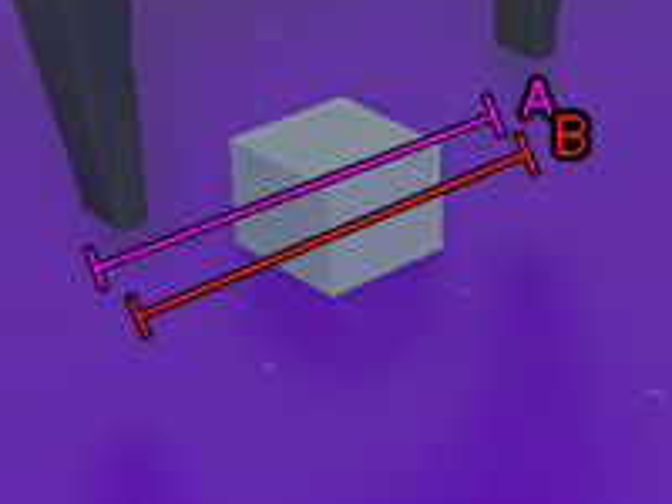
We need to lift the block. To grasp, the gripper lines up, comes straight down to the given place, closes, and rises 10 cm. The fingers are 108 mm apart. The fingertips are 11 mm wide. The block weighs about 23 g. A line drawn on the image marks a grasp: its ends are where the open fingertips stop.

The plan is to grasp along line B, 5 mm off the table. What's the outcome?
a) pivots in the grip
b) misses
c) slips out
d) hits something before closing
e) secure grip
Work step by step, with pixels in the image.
Open fingertips: (138, 316) and (526, 153)
Way in: clear.
The fingers overlap it by 20 mm from their tips.
Width at the pads: 30 mm
Once gripped, the pads press on it head-on.
Weight: about 23 g
Center of mass: (337, 194), 2 mm horizontally from the middle of where it's gripped
The pads can hold that.
Answer: e
